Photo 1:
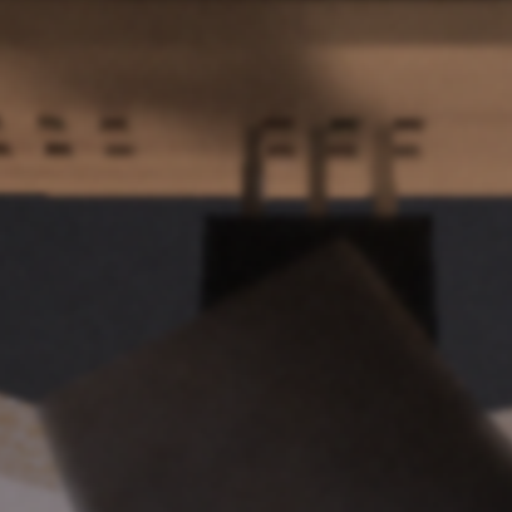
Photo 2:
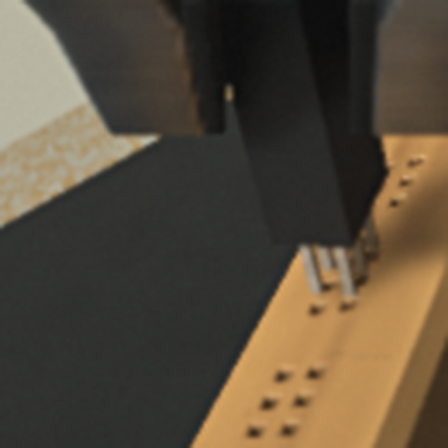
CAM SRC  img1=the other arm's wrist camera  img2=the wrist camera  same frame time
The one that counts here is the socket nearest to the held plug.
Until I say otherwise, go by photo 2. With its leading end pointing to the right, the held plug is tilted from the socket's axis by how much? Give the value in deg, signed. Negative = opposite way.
-12
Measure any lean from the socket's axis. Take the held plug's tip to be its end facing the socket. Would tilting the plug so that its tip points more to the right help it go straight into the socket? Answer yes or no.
yes
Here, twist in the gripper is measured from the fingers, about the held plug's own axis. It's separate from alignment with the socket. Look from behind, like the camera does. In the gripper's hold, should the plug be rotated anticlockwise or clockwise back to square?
It should be rotated anticlockwise by 19 degrees.
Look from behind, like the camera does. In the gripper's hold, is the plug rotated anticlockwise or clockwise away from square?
It's rotated clockwise by 19 degrees.
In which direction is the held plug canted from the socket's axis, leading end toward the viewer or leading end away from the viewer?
Away
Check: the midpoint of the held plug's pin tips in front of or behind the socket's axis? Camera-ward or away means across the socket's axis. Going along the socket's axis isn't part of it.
Behind
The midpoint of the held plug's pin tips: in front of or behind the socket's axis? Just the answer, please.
Behind
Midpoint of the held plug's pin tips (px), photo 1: [318, 151]
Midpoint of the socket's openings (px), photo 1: [342, 139]
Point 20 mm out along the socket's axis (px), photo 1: [345, 493]
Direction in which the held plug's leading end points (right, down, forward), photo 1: [0.01, -0.65, 0.76]
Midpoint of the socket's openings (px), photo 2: [344, 282]
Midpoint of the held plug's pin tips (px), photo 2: [346, 268]
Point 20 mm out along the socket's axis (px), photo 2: [251, 116]
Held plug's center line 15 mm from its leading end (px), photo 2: [316, 142]
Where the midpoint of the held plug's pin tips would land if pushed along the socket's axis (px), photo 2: [349, 273]
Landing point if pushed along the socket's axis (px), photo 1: [318, 139]
